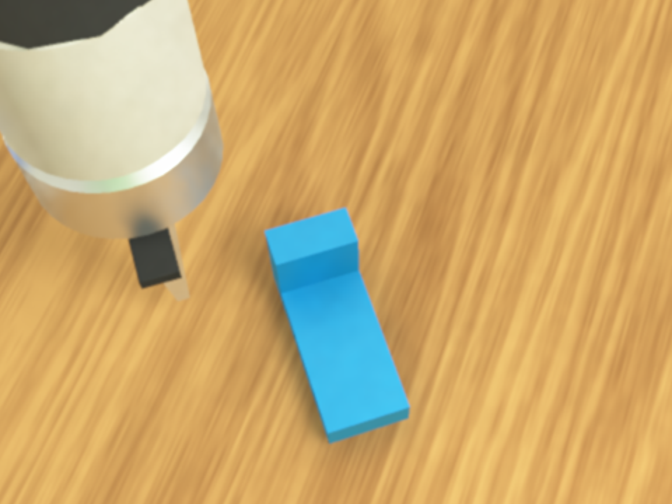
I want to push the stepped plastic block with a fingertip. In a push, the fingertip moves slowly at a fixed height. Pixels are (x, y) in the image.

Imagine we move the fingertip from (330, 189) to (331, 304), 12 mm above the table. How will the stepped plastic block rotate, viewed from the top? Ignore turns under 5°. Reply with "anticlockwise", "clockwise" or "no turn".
no turn

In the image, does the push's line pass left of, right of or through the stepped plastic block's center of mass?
Through it

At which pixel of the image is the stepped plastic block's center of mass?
(331, 315)

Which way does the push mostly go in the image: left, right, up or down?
down
